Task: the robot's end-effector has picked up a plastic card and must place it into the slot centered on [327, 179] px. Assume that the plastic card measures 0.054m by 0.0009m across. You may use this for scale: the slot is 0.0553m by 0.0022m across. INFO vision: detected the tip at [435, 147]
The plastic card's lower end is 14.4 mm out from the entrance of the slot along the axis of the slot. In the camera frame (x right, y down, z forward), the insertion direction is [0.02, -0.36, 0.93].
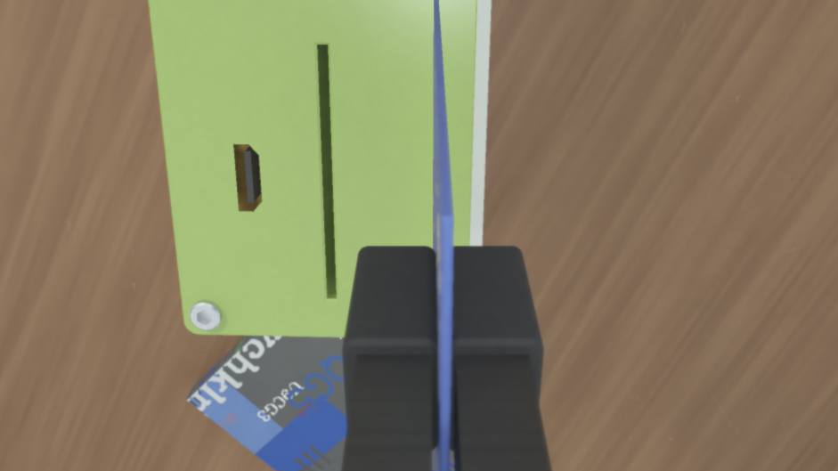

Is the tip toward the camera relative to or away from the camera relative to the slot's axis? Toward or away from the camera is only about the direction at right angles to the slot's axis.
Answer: Toward
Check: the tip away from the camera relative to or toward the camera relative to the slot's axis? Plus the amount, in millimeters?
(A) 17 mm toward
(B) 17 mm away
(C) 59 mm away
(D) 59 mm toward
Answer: A
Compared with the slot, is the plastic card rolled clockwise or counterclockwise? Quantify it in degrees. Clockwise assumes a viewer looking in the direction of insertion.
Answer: Counterclockwise, 0.5 degrees
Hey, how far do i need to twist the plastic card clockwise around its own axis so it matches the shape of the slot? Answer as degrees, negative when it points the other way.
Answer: +0.5
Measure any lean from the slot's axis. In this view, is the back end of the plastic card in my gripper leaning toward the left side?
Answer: No
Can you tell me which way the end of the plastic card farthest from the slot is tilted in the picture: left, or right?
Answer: Right
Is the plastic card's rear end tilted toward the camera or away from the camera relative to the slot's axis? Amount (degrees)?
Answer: Away, 5.9 degrees
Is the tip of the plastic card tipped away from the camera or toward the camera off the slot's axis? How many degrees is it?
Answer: Toward, 5.9 degrees
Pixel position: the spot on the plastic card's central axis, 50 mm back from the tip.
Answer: [438, 284]
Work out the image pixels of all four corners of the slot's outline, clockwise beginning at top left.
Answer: [316, 45], [327, 45], [336, 298], [326, 298]
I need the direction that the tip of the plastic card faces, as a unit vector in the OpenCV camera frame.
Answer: [0.00, -0.46, 0.89]
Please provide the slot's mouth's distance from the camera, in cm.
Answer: 16.6 cm
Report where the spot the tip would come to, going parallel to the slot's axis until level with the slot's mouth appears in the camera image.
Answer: [436, 130]
